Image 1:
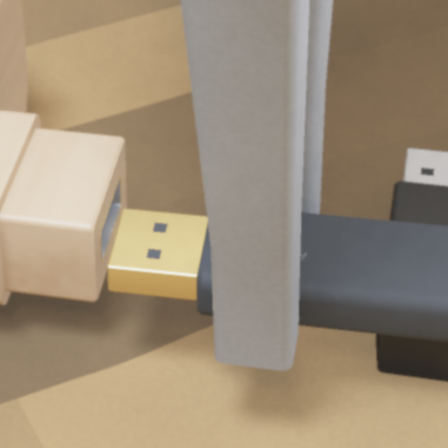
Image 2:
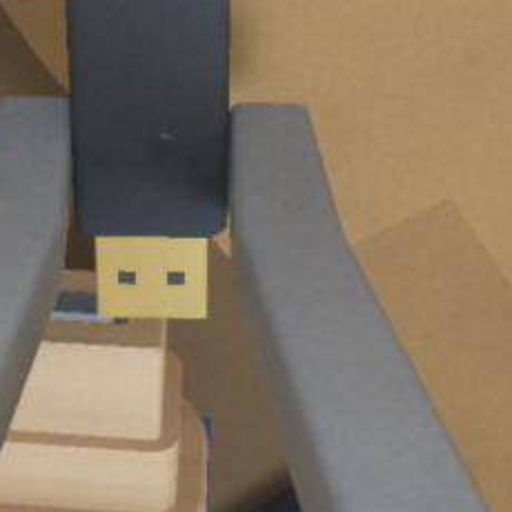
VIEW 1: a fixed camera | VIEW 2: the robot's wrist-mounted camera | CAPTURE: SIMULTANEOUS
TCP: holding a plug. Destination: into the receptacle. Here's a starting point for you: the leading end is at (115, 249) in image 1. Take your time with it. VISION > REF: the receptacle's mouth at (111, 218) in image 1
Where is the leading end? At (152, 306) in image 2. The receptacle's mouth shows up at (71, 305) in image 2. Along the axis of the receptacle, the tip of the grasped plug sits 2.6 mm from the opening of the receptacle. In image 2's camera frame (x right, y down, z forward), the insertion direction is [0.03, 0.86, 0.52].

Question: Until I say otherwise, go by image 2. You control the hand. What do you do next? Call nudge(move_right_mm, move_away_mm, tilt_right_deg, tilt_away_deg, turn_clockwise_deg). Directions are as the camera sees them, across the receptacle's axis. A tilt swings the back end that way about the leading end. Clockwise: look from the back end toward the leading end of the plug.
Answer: nudge(-9.0, 2.9, 2, 0, 2)
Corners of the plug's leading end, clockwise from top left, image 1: (122, 207), (123, 232), (107, 291), (106, 266)
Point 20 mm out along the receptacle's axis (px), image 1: (254, 235)
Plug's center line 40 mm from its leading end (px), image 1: (421, 280)
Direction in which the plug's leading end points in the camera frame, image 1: [-0.97, -0.08, 0.23]
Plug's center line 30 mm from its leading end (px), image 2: (148, 75)
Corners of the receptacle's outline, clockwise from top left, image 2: (18, 288), (129, 294), (126, 324), (13, 317)
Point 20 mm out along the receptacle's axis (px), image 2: (71, 160)
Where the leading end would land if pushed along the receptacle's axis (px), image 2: (151, 324)
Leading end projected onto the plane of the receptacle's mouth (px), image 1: (96, 246)

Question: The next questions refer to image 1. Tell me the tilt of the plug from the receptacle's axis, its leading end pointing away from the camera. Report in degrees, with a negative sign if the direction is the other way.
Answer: -1

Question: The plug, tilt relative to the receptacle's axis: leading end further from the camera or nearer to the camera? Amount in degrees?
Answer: Nearer, 1°
